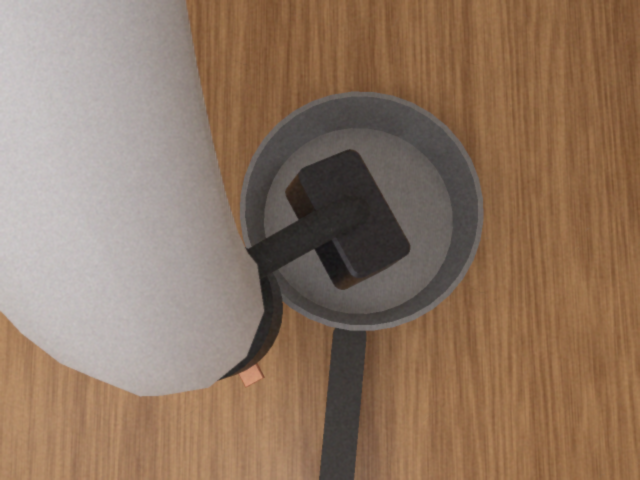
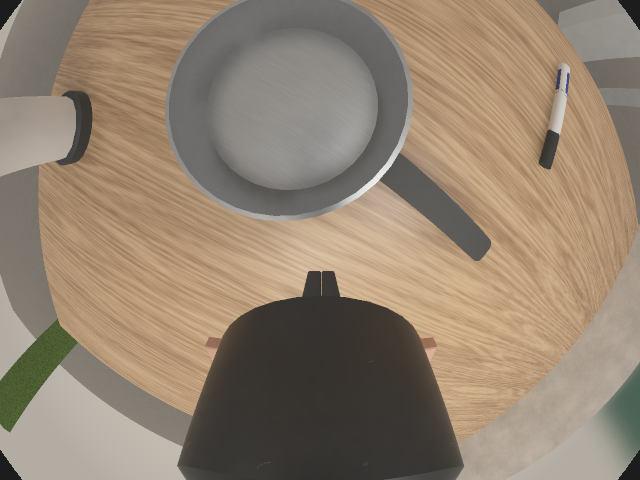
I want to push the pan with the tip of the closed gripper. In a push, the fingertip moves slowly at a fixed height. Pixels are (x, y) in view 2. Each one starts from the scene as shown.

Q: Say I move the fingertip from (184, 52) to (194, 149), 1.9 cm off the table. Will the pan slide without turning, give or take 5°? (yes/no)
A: no

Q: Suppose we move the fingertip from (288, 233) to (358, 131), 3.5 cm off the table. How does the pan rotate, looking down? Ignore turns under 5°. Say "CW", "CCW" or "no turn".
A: CCW
